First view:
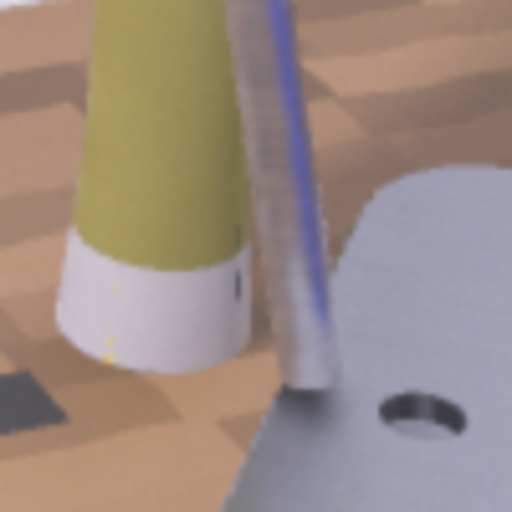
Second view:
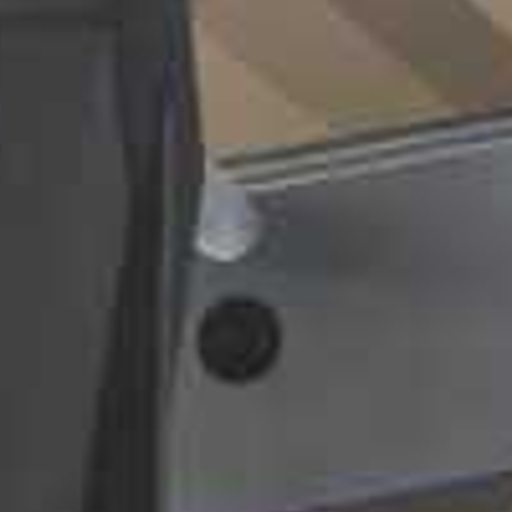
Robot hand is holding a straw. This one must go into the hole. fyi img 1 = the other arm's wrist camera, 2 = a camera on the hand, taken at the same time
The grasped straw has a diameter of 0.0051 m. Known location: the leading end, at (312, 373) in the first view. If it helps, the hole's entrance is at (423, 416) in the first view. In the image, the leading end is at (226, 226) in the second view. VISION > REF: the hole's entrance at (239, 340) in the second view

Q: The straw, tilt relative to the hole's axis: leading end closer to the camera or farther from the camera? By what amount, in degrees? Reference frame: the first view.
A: Closer, 2°

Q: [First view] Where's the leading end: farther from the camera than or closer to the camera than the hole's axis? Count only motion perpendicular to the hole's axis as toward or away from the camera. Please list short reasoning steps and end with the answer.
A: Leading end at (312, 373), hole at (423, 416)
Gap along the axis ≈ 1.3 mm
Pushed straight in, it lands at (310, 388)
Its miss has a component of 11.6 px farther from the camera
Scale that way ≈ 6.8 px/mm
Offset = 11.6 / 6.8 = 1.7 mm
Answer: Farther

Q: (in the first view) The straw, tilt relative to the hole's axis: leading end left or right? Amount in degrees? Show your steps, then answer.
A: Leading end at (312, 373)
20 mm back along its center line: (278, 145)
If it were straight, that would be at (335, 151)
The difference has a component of 56.9 px left
At about 13.35 px/mm, that's 56.9 / 13.35 = 4.3 mm
Its rear end leans asin(4.3 / 20) = 12° that way, so its leading end points right
Answer: Right, 12°

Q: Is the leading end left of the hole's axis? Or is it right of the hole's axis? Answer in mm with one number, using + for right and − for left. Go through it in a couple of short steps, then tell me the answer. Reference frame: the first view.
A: Leading end at (312, 373), hole at (423, 416)
Gap along the axis ≈ 1.3 mm
Pushed straight in, it lands at (310, 388)
Its miss has a component of 114.7 px left
Scale that way ≈ 13.17 px/mm
Offset = 114.7 / 13.17 = 8.7 mm
Answer: -8.7
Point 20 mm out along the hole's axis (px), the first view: (449, 192)
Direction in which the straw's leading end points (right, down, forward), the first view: [0.20, 0.93, 0.30]
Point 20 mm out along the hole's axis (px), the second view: (220, 386)
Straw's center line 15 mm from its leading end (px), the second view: (205, 206)
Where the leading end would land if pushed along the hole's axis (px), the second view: (227, 224)

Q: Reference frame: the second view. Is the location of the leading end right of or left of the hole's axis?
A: Left
